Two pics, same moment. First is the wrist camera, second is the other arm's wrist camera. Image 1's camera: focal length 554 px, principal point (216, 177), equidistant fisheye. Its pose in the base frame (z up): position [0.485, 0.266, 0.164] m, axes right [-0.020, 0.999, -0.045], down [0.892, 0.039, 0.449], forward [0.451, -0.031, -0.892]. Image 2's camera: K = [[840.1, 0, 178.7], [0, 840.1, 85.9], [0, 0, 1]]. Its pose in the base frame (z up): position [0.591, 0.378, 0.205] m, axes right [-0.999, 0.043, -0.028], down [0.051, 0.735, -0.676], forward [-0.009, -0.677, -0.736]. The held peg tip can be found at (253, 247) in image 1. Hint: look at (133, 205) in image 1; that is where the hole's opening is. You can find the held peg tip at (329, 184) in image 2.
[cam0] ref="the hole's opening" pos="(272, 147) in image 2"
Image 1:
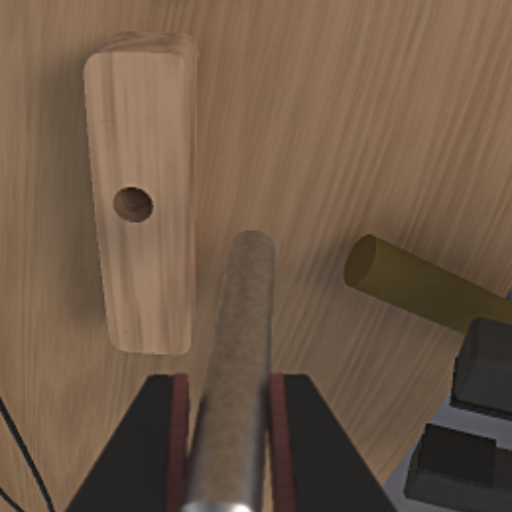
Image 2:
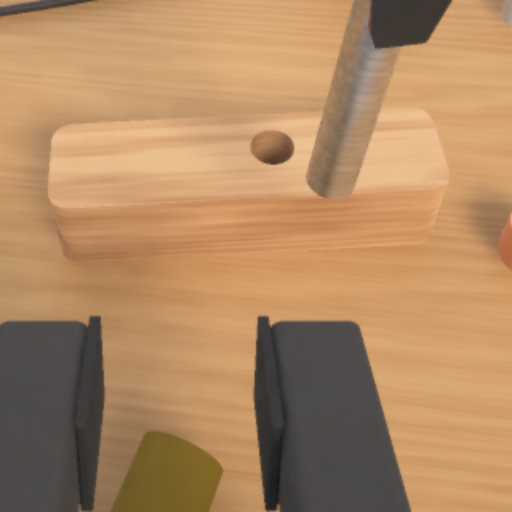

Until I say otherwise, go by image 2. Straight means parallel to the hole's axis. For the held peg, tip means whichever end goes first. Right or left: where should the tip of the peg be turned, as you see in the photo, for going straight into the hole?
right

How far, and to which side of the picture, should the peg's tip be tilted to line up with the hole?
5° to the right

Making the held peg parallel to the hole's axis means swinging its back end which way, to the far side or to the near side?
Near side

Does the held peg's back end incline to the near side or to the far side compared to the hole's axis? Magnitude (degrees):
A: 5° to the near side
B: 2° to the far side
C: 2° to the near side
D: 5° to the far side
D

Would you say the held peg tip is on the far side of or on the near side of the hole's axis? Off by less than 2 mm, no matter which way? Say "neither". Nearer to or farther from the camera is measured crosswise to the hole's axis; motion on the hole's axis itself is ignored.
Near side

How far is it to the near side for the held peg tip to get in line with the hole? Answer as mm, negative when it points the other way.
-32

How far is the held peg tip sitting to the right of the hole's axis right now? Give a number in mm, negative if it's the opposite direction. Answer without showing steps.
15
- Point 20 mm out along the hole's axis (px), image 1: (119, 243)
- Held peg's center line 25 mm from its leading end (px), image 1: (246, 306)
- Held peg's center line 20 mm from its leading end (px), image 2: (348, 120)
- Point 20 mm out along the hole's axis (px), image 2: (276, 97)
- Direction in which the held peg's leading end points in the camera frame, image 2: [-0.07, 0.73, 0.68]
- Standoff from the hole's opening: 29 mm
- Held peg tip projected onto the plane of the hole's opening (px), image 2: (316, 255)
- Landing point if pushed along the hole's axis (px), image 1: (251, 189)

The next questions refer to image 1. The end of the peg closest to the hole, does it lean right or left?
It leans right.

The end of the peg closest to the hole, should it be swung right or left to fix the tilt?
It should be swung left.

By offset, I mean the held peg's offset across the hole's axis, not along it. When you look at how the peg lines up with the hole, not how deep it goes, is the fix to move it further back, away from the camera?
Yes

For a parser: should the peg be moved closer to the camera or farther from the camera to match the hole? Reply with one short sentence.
It should be moved farther from the camera.
